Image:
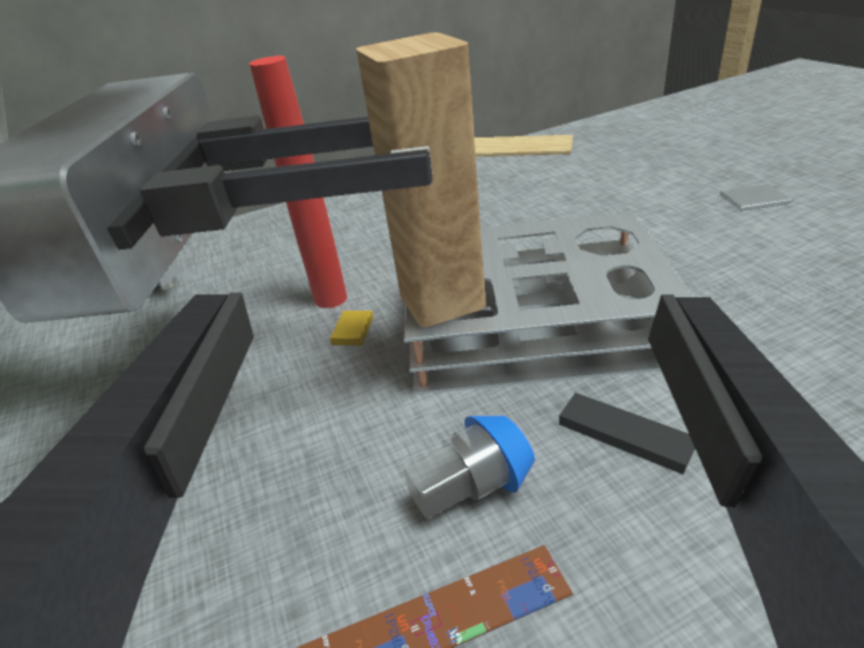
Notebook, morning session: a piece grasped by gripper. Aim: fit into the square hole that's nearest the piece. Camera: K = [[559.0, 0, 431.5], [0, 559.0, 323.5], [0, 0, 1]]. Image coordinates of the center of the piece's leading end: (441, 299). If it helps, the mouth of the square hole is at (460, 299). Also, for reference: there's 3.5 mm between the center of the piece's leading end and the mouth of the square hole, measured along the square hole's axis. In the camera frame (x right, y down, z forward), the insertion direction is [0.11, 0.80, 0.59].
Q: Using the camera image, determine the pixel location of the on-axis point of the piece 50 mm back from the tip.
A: (430, 210)
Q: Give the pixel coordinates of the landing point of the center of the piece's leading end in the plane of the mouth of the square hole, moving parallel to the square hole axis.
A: (442, 305)
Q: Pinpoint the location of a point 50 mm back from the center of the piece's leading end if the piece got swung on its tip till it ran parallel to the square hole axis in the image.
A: (430, 210)
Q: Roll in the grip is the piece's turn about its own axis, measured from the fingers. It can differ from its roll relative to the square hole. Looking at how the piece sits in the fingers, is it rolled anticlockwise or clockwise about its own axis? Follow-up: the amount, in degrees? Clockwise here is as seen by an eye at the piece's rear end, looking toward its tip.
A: anticlockwise, 20°
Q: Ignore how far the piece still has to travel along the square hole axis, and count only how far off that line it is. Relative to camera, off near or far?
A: Near
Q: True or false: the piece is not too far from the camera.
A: True
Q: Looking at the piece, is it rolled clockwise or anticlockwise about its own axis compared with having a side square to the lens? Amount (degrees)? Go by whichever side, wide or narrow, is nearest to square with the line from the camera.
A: anticlockwise, 18°
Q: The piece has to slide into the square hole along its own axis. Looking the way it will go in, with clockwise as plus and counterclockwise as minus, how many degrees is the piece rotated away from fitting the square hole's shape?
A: -20°
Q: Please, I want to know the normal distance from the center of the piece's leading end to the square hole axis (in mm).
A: 10 mm
